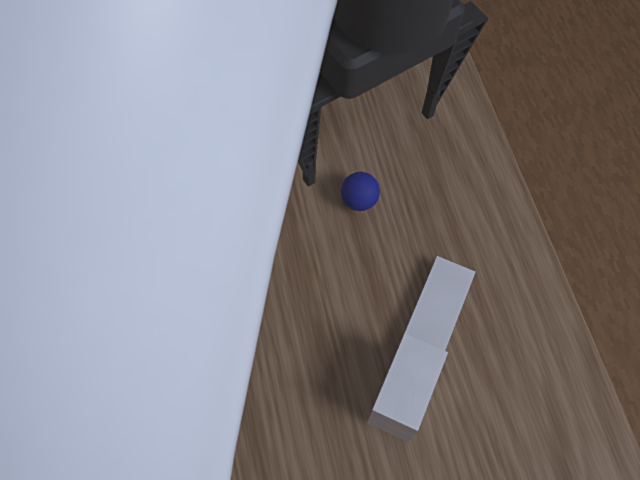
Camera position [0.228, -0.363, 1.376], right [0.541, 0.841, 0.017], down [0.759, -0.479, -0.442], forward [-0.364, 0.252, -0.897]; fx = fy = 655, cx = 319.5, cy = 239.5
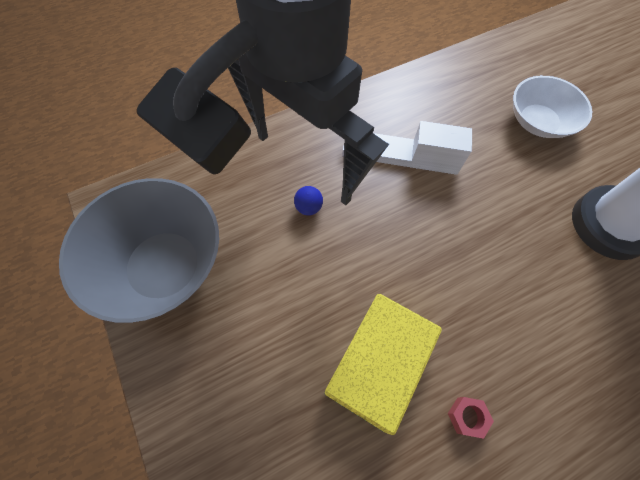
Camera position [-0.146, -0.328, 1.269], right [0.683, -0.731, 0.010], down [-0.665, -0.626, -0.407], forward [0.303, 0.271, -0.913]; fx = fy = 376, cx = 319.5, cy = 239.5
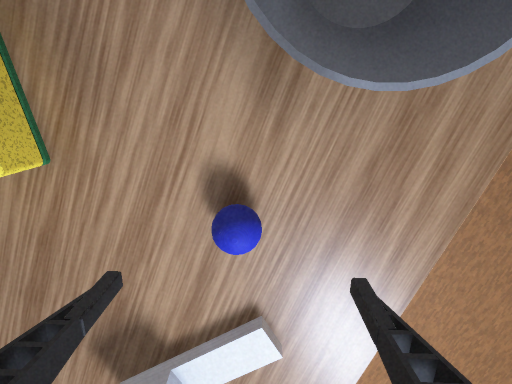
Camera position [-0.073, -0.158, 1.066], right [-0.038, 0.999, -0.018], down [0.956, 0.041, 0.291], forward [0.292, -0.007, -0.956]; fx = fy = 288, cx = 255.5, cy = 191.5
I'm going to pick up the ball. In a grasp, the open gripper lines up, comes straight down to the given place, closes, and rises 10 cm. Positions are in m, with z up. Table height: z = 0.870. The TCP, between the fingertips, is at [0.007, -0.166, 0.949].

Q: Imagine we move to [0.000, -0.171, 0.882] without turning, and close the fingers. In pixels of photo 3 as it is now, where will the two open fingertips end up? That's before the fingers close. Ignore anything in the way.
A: [159, 211] and [315, 215]

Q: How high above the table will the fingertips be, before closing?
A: 0.012 m

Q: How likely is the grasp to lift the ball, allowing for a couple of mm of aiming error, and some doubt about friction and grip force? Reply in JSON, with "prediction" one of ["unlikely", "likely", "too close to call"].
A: {"prediction": "too close to call"}

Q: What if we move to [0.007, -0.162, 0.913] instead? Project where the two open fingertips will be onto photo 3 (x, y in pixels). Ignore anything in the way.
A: [157, 243] and [338, 248]

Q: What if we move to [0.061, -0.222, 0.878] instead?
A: [99, 282] and [239, 286]
